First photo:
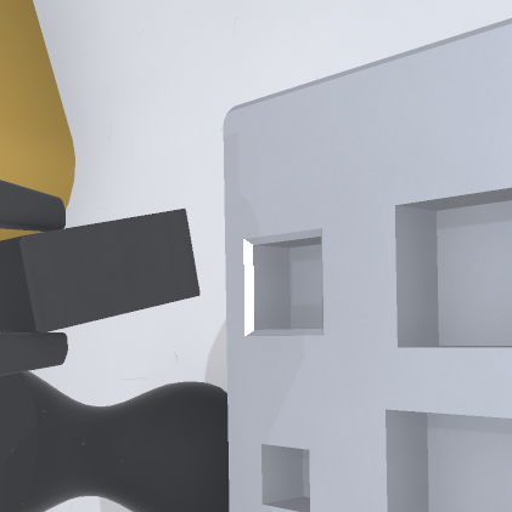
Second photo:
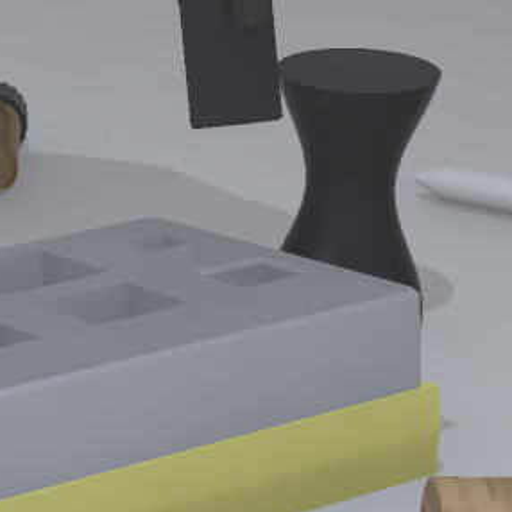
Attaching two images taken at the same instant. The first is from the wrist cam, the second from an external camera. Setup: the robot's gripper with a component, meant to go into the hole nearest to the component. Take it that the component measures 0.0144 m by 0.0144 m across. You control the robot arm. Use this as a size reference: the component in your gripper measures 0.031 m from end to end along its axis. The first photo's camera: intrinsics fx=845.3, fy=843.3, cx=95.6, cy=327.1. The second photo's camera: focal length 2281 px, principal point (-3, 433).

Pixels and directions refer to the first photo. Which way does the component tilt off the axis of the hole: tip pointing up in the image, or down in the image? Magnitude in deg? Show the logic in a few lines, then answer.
Tip at (169, 255)
30 mm back along its center line: (13, 286)
If it were straight, that would be at (17, 246)
The difference has a component of 40.5 px down in the image
At about 6.63 px/mm, that's 40.5 / 6.63 = 6.1 mm
Its rear end leans asin(6.1 / 30) = 12° that way, so its tip points up in the image
Answer: up, 12 degrees
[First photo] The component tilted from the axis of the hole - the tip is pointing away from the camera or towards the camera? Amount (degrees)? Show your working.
If it were straight, the component would be seen about 49° from end-on
It's seen about 53° from end-on
Its rear end leans 53 - 49 = 4° away from the camera, so its tip points towards the camera
Answer: towards, 4 degrees
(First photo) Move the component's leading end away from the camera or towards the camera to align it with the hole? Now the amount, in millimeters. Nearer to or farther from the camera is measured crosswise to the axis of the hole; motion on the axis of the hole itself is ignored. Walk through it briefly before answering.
The first photo: tip at (169, 255), hole at (281, 284)
The second photo: tip at (236, 124), hole at (253, 271)
Let g be the gap along the axis, d the offset away from the first photo's camera, and s the offset downward in the first photo
s ≈ -4.5 mm
In the first photo it looks 19.0 mm out along the axis: 0.66 g + 0.75 d + 0.01 s = 19.0
In the second photo it looks 32.2 mm out along the axis: 0.97 g + 0.13 d + 0.21 s = 32.2
Solving: g = 34.9 mm, d = -5.3 mm
Answer: away, 5.3 mm
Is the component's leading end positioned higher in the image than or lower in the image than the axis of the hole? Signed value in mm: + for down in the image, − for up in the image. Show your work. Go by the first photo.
Tip at (169, 255), hole at (281, 284)
Gap along the axis ≈ 35.0 mm
Pushed straight in, it lands at (305, 263)
Its miss has a component of 22.8 px up in the image
Scale that way ≈ 5.06 px/mm
Offset = 22.8 / 5.06 = 4.5 mm
Answer: -4.5
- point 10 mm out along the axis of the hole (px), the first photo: (246, 283)
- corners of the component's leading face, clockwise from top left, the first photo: (140, 221), (186, 212), (199, 291), (153, 294)
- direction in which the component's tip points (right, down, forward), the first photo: [0.83, -0.20, 0.52]
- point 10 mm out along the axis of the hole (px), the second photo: (252, 228)
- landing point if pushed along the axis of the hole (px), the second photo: (242, 279)
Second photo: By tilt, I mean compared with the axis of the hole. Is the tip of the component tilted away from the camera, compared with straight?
No
